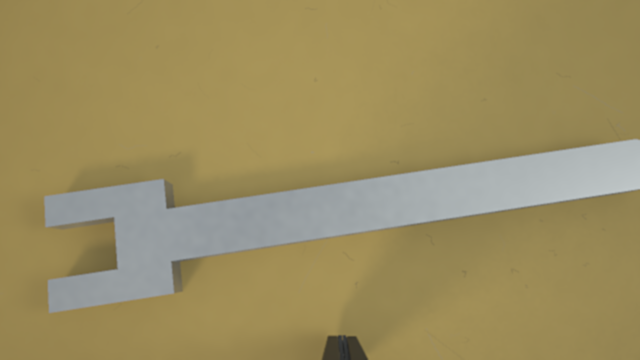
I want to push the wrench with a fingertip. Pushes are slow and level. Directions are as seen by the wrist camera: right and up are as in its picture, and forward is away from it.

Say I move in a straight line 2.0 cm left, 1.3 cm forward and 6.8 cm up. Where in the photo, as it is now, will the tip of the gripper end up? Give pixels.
(283, 143)

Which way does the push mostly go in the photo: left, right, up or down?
up

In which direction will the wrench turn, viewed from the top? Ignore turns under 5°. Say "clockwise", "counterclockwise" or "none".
clockwise
